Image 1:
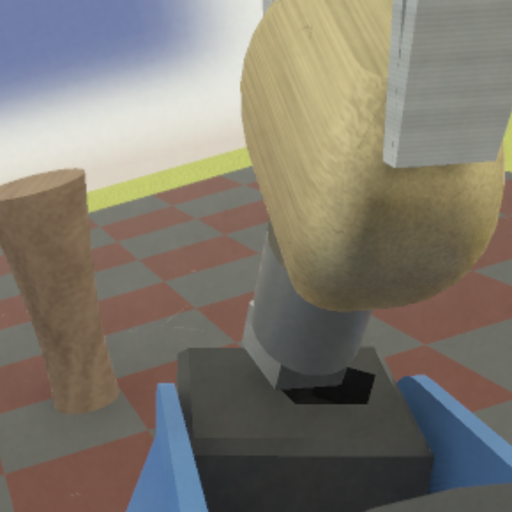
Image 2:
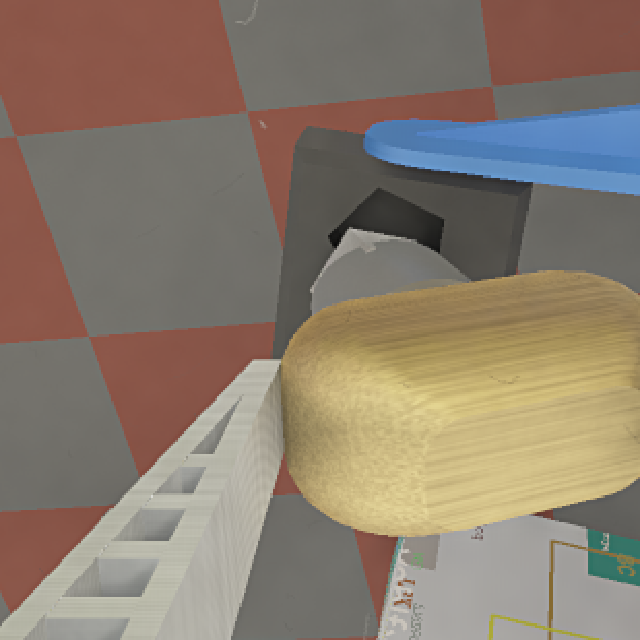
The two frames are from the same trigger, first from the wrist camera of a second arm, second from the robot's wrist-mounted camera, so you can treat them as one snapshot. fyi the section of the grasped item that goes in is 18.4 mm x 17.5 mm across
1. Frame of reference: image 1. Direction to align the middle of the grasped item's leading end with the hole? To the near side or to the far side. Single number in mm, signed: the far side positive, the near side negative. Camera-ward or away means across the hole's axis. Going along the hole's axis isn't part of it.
-2

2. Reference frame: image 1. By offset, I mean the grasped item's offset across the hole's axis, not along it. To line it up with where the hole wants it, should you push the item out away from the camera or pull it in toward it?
Pull in

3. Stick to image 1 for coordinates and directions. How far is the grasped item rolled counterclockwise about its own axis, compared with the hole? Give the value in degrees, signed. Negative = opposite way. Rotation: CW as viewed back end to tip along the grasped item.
9

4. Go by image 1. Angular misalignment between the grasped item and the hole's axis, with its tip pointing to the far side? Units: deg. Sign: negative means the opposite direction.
22

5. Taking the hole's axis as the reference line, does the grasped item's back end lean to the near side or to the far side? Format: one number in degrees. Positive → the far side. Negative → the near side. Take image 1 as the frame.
-22

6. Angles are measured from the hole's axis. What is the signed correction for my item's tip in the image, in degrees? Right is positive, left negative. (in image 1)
8°

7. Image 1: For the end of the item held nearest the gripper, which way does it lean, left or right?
right
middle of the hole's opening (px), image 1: (323,382)
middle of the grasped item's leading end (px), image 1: (296,354)
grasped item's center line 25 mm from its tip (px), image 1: (326,245)
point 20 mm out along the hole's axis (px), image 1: (334,272)
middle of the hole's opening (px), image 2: (389,245)
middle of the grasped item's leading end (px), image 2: (367,279)
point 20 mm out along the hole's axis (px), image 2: (379,291)
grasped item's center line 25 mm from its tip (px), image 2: (425,338)
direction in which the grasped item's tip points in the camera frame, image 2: [-0.40, -0.30, 0.87]
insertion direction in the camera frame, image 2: [0.00, -0.33, 0.95]
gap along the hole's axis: 4 mm
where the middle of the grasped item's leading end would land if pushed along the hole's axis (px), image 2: (370,270)
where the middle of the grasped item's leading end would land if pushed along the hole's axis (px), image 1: (294,376)

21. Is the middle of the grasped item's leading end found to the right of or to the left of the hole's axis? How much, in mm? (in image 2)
2 mm left

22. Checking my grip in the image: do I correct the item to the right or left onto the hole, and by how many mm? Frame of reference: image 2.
Right, 2 mm

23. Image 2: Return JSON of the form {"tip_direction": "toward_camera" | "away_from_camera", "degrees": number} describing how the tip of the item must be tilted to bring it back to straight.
{"tip_direction": "toward_camera", "degrees": 6}
